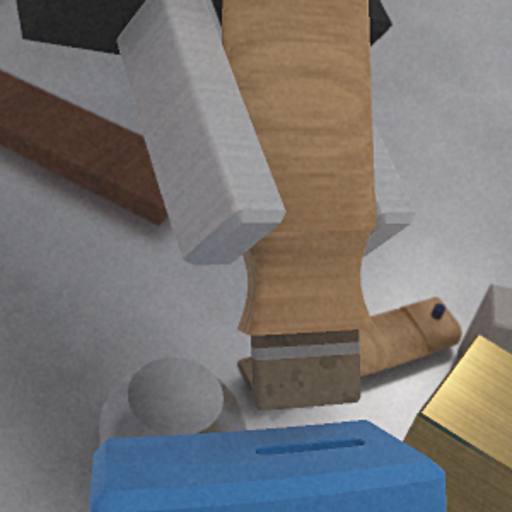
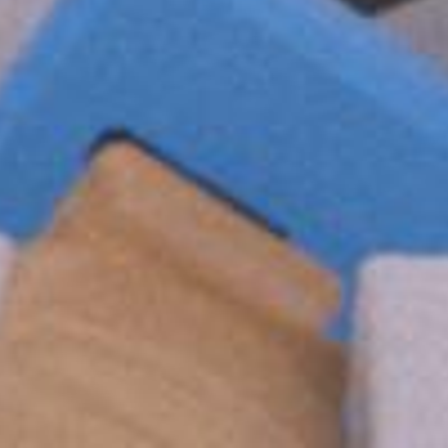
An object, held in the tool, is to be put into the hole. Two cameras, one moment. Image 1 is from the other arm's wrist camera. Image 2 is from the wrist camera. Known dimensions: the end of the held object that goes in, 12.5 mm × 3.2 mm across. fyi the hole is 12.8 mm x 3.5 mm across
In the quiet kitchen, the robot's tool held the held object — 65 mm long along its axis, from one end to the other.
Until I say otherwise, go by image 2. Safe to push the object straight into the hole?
Yes. It's lined up and straight, so slide it straight in.
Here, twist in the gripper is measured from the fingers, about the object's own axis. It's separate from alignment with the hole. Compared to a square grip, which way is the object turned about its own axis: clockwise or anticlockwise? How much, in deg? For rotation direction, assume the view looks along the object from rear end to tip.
clockwise, 31°
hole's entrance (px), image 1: (310, 446)
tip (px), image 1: (308, 404)
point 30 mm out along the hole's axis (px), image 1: (300, 189)
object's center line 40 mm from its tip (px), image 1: (297, 61)
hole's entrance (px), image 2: (187, 204)
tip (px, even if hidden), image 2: (187, 229)
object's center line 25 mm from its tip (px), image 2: (179, 396)
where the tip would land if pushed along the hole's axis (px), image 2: (188, 203)
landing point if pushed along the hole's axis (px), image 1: (310, 446)
